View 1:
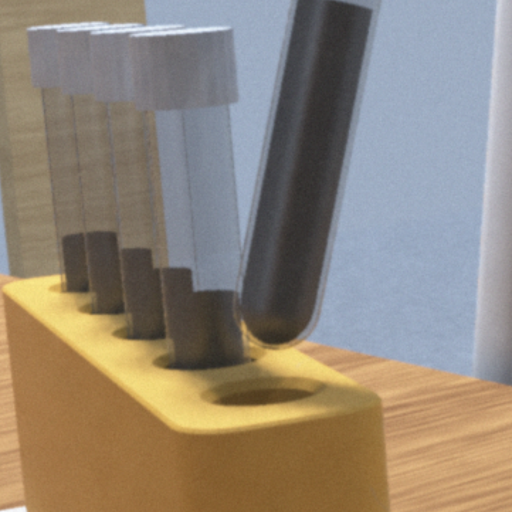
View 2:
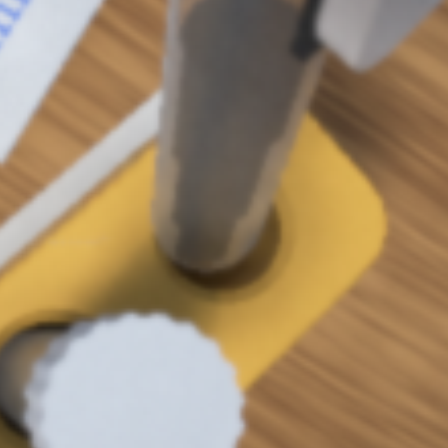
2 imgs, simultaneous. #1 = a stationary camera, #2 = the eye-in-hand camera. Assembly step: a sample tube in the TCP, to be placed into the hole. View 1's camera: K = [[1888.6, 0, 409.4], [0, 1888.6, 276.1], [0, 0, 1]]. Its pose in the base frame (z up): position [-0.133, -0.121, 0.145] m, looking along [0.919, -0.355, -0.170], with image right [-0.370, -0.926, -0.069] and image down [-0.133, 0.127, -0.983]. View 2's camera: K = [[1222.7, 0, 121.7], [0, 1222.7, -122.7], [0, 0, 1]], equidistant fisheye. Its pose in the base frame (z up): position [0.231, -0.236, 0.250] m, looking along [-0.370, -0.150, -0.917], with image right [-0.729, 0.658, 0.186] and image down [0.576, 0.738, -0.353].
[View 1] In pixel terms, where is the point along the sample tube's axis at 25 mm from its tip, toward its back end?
(295, 212)
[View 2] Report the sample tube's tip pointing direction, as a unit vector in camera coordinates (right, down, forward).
[-0.01, 0.55, 0.84]
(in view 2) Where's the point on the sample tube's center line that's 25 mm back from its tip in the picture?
(216, 173)
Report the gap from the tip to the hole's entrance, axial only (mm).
7
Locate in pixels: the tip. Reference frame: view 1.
(268, 348)
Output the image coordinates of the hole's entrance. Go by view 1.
(263, 391)
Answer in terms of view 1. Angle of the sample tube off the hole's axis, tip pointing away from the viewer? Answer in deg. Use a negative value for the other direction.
-4
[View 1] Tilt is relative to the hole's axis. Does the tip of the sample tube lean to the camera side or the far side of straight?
It leans to the camera side, by 4°.
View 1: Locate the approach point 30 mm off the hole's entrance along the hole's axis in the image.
(248, 224)
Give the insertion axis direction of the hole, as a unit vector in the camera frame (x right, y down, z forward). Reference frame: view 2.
[-0.19, 0.35, 0.92]
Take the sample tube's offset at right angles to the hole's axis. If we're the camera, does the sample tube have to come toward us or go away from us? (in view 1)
toward us
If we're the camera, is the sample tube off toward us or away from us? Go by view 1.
away from us
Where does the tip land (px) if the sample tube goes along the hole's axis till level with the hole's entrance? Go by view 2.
(192, 233)
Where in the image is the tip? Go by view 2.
(203, 230)
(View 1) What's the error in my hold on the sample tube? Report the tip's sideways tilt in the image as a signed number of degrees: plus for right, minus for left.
-16°
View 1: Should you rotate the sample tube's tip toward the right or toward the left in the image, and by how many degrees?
Toward the right, 16°
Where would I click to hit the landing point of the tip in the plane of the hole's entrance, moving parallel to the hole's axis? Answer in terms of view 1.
(271, 384)
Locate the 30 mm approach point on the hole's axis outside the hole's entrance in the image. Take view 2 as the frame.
(287, 210)
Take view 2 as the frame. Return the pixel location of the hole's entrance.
(225, 229)
